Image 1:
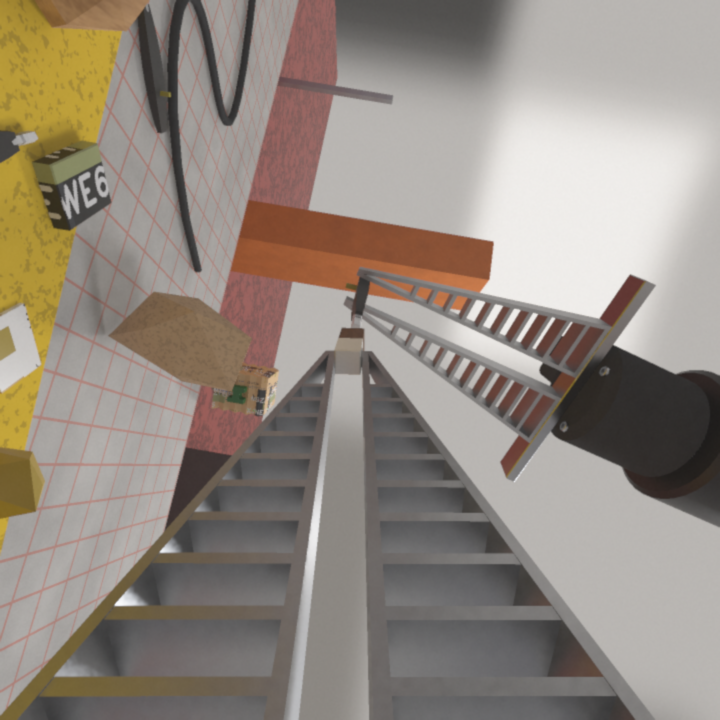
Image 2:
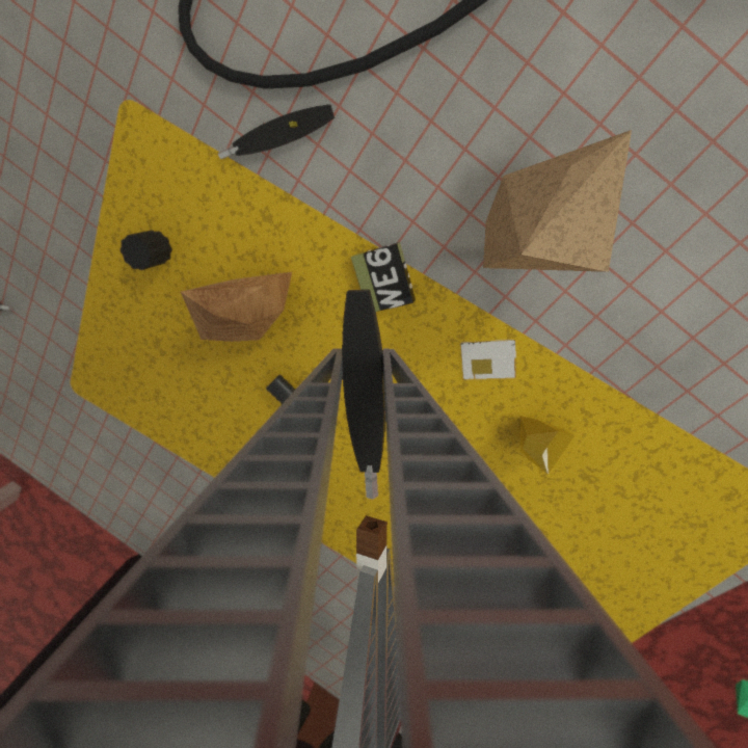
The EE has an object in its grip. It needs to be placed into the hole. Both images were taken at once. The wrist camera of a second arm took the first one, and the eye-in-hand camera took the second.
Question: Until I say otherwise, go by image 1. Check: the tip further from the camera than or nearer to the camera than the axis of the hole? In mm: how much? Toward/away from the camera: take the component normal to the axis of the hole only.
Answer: 0.0 mm
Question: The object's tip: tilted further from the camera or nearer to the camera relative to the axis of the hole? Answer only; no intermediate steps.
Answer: further
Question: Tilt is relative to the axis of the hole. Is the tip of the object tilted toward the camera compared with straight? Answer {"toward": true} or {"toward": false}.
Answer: {"toward": false}
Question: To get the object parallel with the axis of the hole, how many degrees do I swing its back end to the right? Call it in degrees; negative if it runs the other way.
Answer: +2
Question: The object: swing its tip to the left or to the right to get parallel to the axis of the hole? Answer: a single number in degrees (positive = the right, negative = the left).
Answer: -2
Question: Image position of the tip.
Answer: [355, 328]
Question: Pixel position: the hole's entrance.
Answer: [353, 338]
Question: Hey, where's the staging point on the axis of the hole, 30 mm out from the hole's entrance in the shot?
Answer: [358, 316]
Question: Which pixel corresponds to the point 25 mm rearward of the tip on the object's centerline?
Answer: [359, 307]
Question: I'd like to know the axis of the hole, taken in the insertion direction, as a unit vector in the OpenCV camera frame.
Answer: [-0.06, 0.38, -0.92]
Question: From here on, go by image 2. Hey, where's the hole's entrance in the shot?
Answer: [371, 524]
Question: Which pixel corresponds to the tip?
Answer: [372, 495]
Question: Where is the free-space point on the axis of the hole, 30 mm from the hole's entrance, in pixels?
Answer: [372, 456]
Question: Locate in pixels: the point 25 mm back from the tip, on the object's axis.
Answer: [367, 434]
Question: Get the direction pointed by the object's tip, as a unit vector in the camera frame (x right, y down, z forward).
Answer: [0.05, 0.93, 0.37]
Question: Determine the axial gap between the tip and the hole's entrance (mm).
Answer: 13.3
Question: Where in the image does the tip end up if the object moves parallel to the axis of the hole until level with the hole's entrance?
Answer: [371, 524]
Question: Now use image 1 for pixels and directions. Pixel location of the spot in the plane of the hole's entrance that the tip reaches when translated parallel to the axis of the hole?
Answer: [353, 338]
